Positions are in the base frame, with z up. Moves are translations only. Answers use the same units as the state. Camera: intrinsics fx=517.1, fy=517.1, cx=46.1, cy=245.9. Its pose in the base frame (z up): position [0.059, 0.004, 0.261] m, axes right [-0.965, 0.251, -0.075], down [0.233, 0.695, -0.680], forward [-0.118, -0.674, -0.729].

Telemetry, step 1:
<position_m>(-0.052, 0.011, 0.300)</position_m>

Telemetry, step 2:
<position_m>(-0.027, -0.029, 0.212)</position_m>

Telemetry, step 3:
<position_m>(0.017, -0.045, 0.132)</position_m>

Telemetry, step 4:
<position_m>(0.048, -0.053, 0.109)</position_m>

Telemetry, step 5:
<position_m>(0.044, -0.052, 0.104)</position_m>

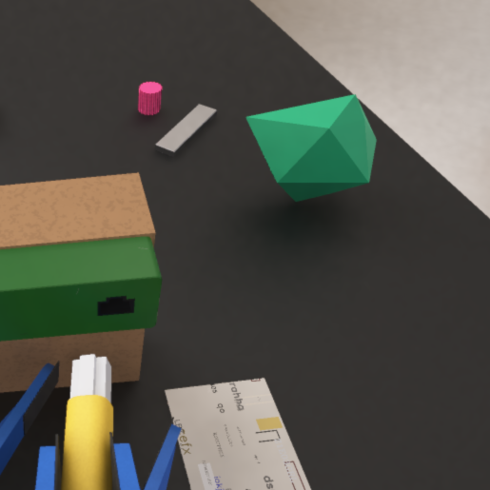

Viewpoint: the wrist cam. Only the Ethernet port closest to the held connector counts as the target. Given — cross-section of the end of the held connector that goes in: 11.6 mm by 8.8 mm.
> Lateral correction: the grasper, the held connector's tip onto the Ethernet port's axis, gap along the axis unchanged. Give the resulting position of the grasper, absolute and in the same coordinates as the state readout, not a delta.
(0.032, -0.050, 0.098)

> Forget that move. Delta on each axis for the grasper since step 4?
(-0.004, 0.001, -0.005)

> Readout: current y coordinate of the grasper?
-0.052
